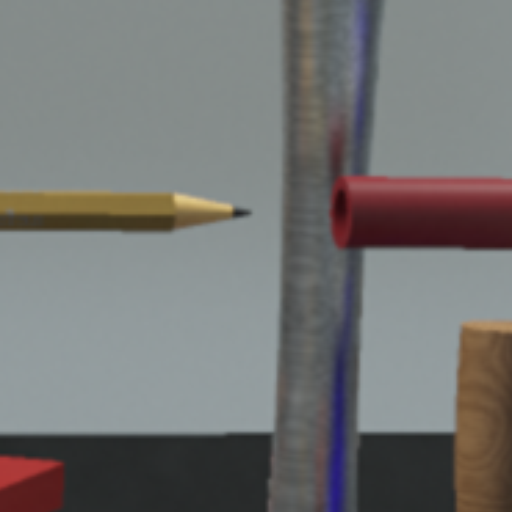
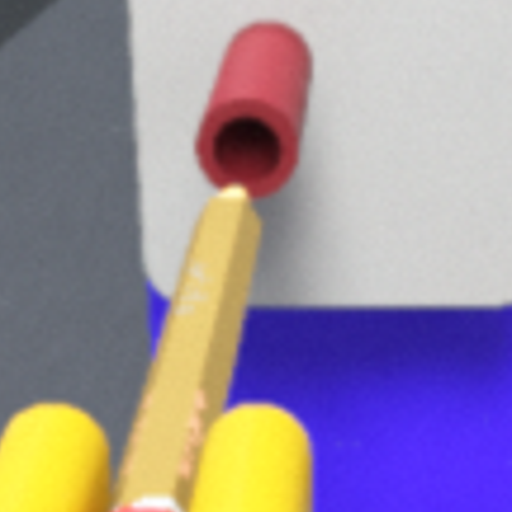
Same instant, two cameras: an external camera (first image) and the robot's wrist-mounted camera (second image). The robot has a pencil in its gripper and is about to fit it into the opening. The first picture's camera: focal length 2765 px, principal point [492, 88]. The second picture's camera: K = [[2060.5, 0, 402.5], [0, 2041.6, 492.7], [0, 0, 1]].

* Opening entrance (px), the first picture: [340, 212]
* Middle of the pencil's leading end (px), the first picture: [251, 212]
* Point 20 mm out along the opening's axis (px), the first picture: [243, 212]
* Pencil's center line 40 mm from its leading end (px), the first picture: [49, 211]
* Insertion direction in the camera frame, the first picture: [0.94, 0.02, 0.35]
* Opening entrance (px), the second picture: [247, 149]
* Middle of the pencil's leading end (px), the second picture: [237, 187]
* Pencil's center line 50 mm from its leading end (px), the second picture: [204, 317]
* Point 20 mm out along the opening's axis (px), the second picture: [236, 190]
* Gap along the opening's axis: 18 mm
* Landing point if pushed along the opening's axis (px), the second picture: [247, 150]
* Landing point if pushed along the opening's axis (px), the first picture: [340, 213]
